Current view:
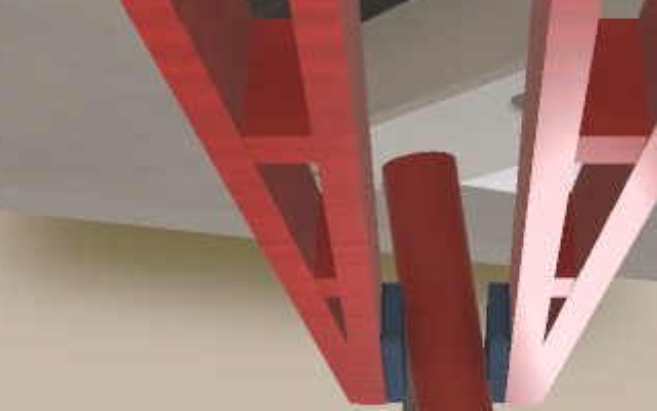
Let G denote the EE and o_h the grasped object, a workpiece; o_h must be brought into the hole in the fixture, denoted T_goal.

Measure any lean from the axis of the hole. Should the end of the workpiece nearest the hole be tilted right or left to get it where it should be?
right

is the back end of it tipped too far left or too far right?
right

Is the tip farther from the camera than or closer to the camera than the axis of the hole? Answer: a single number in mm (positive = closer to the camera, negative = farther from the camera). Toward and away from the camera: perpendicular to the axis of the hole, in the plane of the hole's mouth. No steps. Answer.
+6.6

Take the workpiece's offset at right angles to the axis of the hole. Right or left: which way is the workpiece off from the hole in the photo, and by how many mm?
Left, 15.3 mm

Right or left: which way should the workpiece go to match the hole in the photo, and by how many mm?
Right, 15.3 mm

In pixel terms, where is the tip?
[418, 164]

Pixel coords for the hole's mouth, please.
[547, 106]

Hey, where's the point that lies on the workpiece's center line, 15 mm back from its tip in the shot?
[436, 286]

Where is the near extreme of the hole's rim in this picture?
[550, 92]

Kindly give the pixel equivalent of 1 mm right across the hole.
7.9

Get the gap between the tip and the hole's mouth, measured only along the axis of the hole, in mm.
10.8

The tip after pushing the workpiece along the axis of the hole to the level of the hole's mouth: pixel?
[425, 78]

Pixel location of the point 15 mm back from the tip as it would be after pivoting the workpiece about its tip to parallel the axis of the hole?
[409, 287]
